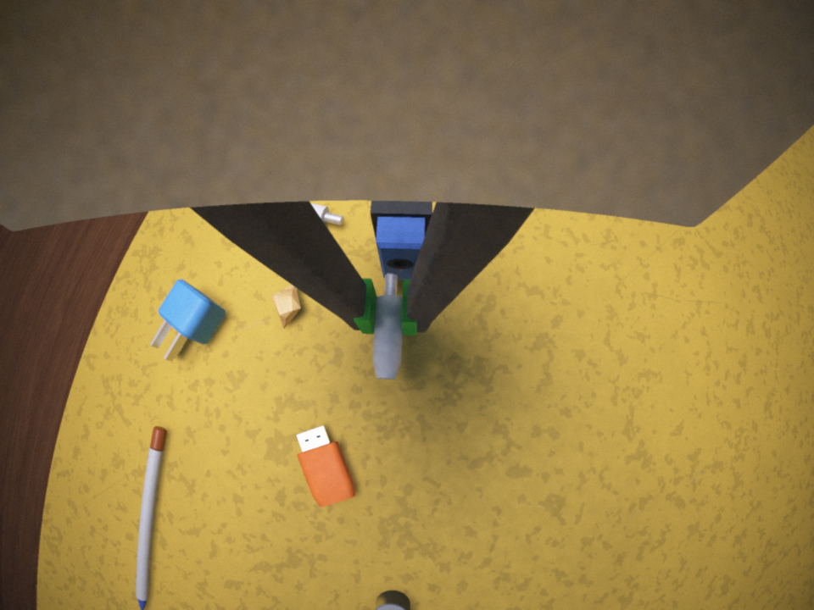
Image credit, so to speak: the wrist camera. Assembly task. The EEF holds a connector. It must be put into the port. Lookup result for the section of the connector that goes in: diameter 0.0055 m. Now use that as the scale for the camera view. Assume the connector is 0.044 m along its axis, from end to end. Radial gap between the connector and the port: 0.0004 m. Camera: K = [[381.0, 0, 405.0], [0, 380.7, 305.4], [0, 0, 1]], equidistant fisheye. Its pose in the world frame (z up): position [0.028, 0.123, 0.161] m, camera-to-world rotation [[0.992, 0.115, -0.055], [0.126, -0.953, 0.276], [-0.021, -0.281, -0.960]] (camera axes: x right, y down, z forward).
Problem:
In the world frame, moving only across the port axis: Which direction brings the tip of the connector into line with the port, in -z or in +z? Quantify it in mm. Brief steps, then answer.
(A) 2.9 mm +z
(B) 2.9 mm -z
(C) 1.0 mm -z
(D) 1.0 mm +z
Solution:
Move right ≈ 3.4 mm, along [0.99, 0.09, -0.06]
Move away from the camera ≈ -3.1 mm, along [-0.06, -0.01, -1.00]
z: 3.4 × -0.06 + -3.1 × -1.0 = 2.9 mm
Answer: A
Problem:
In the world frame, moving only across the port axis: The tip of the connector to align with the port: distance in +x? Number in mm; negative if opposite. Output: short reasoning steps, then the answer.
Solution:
Move right ≈ 3.4 mm, along [0.99, 0.09, -0.06]
Move away from the camera ≈ -3.1 mm, along [-0.06, -0.01, -1.00]
x: 3.4 × 0.99 + -3.1 × -0.06 = 3.6 mm
Answer: 3.6
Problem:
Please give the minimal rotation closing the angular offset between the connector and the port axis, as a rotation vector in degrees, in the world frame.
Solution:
[0, 0, 0]
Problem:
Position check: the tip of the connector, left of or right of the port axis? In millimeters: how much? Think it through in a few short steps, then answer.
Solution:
Leading end at [391, 274], port at [400, 264]
Gap along the axis ≈ 3.7 mm
Pushed straight in, it lands at [391, 266]
Its miss has a component of 8.0 px left
Scale that way ≈ 2.37 px/mm
Offset = 8.0 / 2.37 = 3.4 mm
Answer: Left, 3.4 mm
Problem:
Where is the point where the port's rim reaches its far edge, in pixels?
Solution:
[399, 266]
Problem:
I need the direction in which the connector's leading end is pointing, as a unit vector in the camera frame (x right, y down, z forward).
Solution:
[0.04, -0.96, 0.28]
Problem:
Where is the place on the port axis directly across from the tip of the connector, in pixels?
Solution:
[399, 272]
